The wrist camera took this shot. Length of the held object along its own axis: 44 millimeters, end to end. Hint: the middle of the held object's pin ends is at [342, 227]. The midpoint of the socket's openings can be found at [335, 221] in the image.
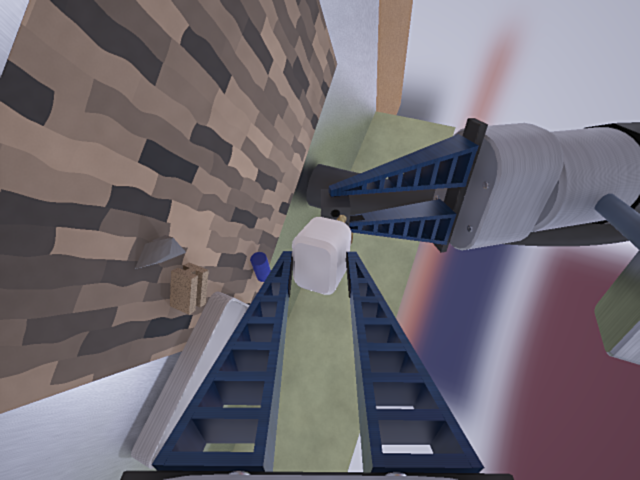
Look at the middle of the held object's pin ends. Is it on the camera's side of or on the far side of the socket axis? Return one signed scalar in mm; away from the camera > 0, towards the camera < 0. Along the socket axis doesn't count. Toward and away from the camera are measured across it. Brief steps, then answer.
Tip at [342, 227], socket at [335, 221]
Gap along the axis ≈ 12.5 mm
Pushed straight in, it lands at [341, 215]
Its miss has a component of 5.7 px towards the camera
Scale that way ≈ 1.34 px/mm
Offset = 5.7 / 1.34 = 4.3 mm
=> -4.3
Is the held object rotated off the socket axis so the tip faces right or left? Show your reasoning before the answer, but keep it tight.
Tip at [342, 227]
30 mm back along its center line: [323, 253]
If it were straight, that would be at [345, 261]
The difference has a component of 21.6 px left
At about 1.96 px/mm, that's 21.6 / 1.96 = 11.0 mm
Its back end leans asin(11.0 / 30) = 22° that way, so its tip points right
=> Right
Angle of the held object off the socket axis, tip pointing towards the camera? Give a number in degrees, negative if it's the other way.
-8
